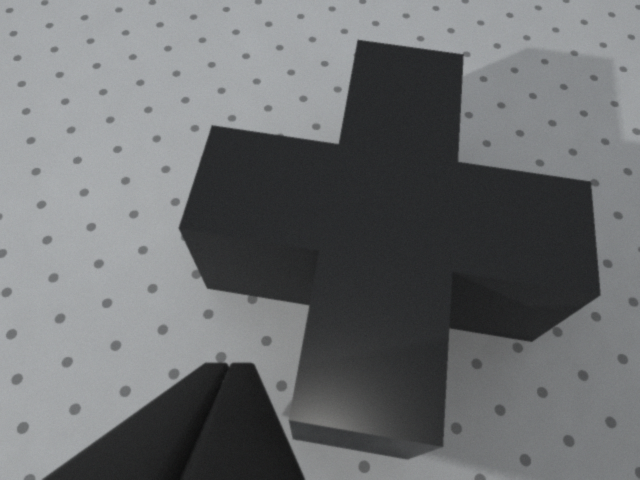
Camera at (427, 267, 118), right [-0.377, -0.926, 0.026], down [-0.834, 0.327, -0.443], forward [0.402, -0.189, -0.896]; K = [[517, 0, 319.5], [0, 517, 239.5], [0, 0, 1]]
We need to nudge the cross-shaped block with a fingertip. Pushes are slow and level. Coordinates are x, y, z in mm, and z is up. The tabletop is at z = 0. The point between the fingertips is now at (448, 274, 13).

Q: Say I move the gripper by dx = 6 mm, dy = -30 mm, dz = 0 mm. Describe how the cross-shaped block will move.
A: It slides, and turns counterclockwise by about 25° (seen from above).

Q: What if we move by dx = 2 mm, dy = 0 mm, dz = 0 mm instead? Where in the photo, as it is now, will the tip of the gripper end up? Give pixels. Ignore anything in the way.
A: (227, 390)

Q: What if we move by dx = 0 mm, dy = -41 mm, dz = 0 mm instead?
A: (417, 326)
